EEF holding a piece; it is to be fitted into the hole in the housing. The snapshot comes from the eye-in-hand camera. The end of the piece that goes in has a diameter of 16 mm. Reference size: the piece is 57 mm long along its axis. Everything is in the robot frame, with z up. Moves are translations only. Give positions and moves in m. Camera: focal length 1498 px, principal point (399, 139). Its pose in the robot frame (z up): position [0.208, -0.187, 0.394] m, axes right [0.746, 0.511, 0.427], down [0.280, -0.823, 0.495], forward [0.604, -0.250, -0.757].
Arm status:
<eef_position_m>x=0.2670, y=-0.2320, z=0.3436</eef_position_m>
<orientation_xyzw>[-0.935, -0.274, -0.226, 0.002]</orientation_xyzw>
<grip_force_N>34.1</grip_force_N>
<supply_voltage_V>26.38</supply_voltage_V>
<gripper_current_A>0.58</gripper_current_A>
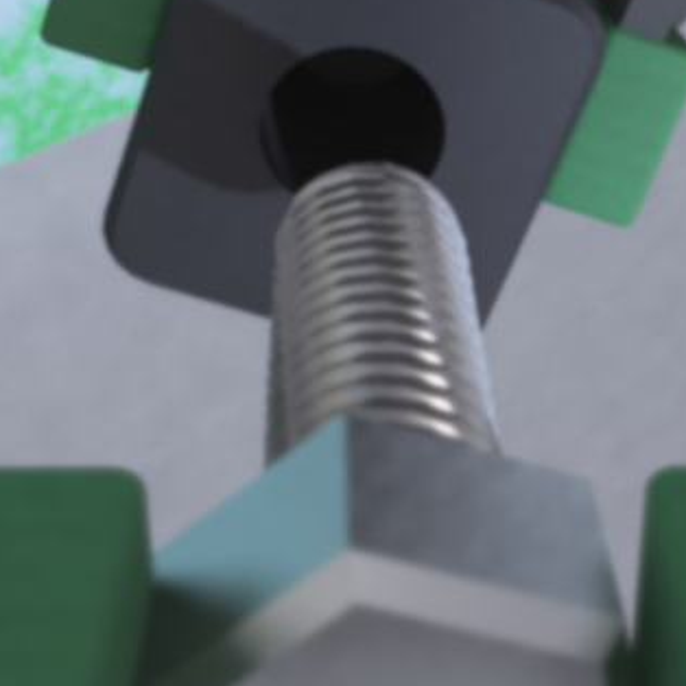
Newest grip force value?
34.1 N

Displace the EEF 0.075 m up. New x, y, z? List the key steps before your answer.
Now at x=0.2670, y=-0.2320, z=0.3436
Move by x=0.0000, y=0.0000, z=0.0750
x: 0.2670 + 0.0000 = 0.2670
y: -0.2320 + 0.0000 = -0.2320
z: 0.3436 + 0.0750 = 0.4186
Answer: x=0.2670, y=-0.2320, z=0.4186

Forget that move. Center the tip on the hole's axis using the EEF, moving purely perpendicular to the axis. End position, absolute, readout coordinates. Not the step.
x=0.2635, y=-0.2287, z=0.3424
